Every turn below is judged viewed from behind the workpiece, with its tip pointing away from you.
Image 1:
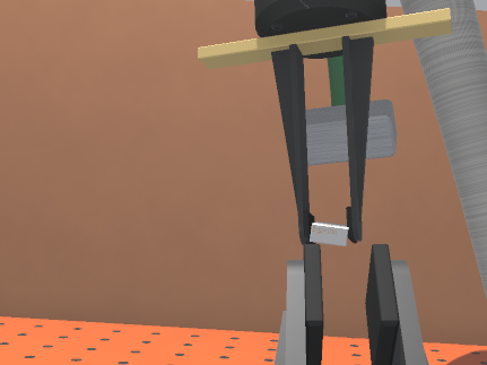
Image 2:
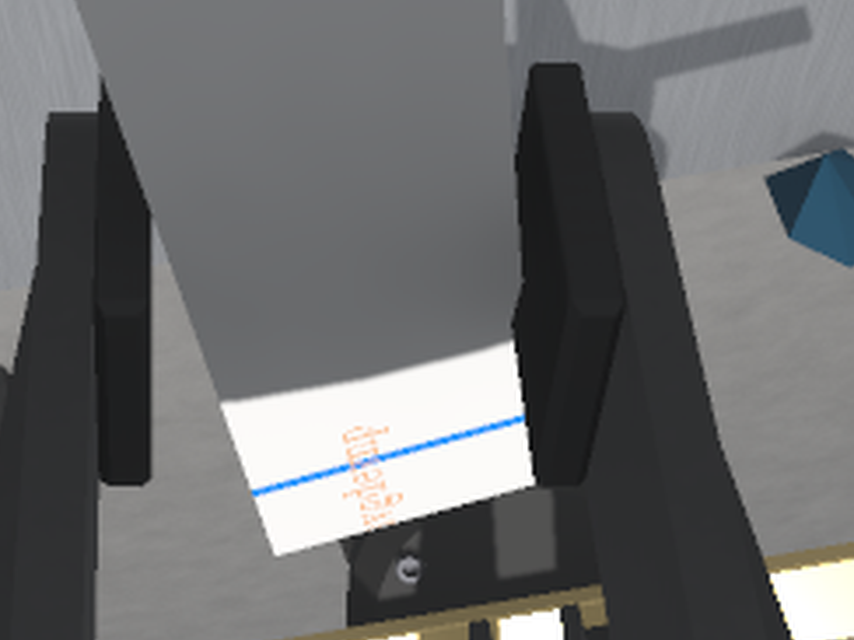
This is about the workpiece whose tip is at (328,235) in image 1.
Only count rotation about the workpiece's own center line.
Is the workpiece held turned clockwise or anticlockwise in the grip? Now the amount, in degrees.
Anticlockwise, 13°
